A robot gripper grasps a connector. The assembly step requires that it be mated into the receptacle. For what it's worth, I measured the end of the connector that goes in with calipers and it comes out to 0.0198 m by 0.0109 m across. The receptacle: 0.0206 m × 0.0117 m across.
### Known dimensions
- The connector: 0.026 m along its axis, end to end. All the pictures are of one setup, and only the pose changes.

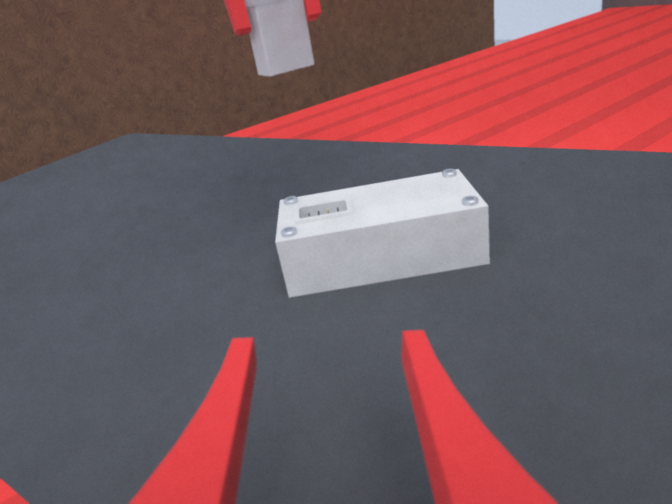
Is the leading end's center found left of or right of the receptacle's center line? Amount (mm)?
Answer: 3.6 mm left
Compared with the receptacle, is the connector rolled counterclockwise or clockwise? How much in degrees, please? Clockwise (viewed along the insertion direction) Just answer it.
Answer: 30° counterclockwise
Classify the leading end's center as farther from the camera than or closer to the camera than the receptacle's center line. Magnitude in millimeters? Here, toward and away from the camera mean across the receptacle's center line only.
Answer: 5.1 mm farther
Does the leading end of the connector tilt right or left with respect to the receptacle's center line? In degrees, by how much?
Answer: 0°
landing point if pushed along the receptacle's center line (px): [313, 206]

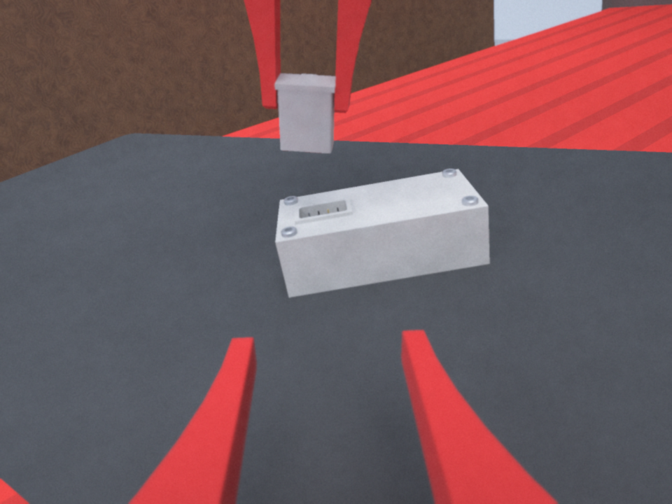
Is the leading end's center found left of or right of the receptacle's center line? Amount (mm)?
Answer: 1.2 mm left
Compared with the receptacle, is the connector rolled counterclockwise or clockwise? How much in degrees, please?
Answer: 9° clockwise
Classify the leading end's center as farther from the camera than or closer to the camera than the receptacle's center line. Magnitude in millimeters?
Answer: 4.8 mm closer
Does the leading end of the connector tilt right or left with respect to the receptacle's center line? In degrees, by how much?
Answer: 10° left
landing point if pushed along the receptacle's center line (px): [320, 214]

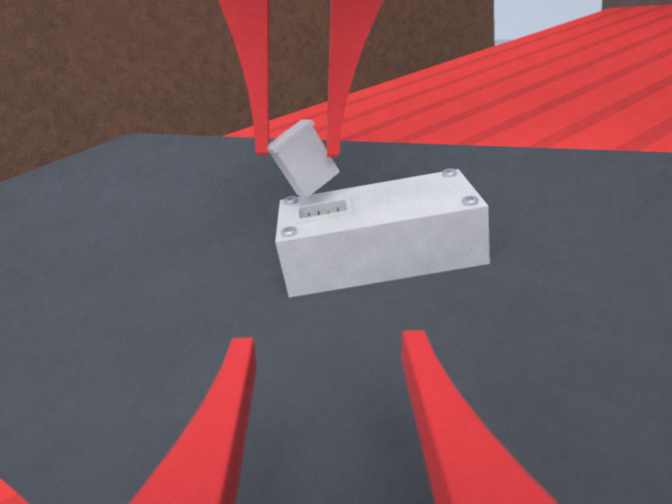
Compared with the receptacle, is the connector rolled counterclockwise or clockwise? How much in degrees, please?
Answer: 27° counterclockwise
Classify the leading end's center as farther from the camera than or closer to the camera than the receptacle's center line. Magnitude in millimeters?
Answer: 14.3 mm farther
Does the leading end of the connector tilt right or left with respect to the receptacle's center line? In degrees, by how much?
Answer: 20° right
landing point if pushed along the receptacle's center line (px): [321, 196]

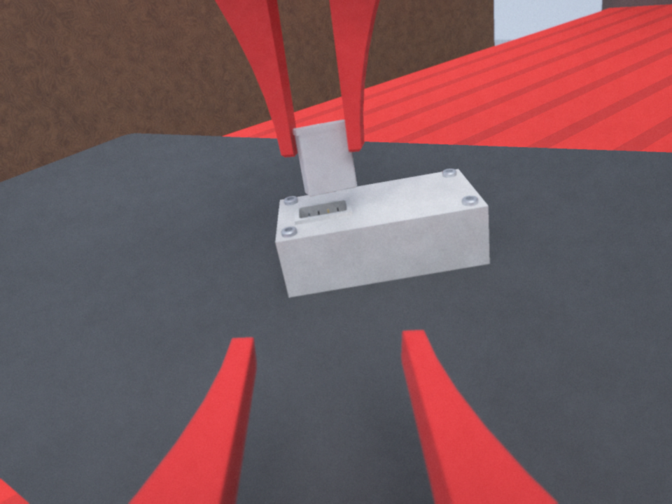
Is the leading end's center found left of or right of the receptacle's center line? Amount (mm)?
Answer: 4.8 mm right
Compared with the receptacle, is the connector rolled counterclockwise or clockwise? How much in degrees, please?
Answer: 12° counterclockwise
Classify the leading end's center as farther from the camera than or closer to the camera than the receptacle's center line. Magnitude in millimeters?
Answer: 7.0 mm closer
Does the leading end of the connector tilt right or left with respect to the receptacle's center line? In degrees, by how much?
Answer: 1° left
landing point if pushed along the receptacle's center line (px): [335, 213]

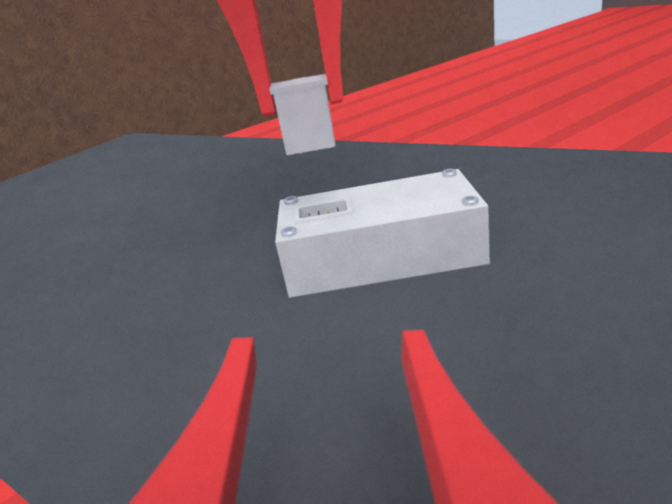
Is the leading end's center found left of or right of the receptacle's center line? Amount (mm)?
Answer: 0.0 mm
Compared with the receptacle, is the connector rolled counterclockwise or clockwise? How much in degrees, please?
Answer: 0°
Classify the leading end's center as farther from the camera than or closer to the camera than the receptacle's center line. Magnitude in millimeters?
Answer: 0.0 mm
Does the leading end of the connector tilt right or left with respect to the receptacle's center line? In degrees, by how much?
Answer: 0°
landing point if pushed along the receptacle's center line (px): [322, 209]
